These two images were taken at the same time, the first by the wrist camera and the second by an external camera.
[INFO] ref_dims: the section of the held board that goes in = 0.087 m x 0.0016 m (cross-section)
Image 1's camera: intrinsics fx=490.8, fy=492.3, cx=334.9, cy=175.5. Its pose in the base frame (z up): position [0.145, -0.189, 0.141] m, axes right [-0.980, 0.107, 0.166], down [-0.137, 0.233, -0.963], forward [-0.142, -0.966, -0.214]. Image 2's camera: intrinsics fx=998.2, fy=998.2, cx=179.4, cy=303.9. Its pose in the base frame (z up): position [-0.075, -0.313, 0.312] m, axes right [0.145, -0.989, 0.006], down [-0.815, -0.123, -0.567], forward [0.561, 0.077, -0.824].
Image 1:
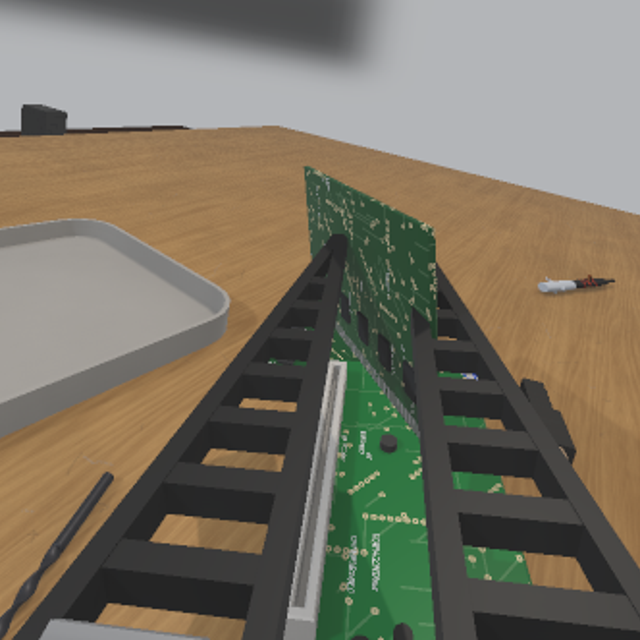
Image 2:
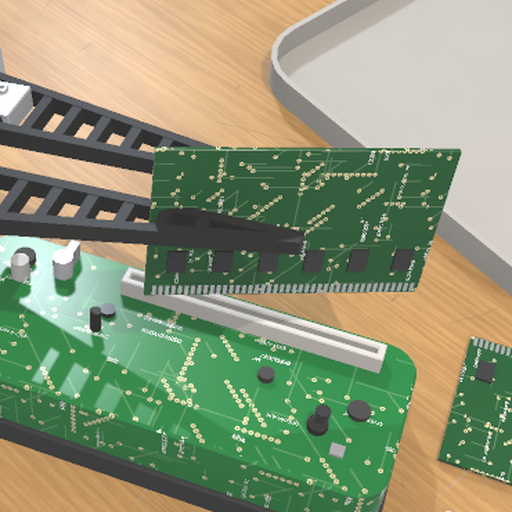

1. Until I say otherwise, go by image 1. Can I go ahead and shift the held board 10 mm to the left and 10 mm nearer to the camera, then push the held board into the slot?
Not yet. Tilt the held board's rear end 5° to the right, pivoting on its leading end. Twist it 26° clockwise, as seen from its rear end. Then make that move, and push it straight in.
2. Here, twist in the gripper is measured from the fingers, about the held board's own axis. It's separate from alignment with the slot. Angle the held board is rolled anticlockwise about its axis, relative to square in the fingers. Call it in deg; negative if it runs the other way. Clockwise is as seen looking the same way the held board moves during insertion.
+26
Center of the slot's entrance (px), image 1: [323, 449]
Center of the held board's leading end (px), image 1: [360, 359]
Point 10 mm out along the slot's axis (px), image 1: [324, 419]
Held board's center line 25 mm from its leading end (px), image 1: [356, 282]
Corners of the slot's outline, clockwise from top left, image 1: [334, 366], [339, 366], [305, 597], [294, 596]
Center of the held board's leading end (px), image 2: [281, 292]
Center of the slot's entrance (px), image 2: [251, 311]
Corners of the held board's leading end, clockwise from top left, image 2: [150, 292], [408, 288], [409, 292], [150, 295]
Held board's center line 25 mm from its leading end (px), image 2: [294, 229]
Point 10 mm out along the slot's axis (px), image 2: [255, 291]
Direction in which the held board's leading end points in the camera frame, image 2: [-0.08, 0.73, 0.68]
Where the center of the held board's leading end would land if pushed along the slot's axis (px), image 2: [272, 340]
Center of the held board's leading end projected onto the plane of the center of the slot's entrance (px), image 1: [358, 427]
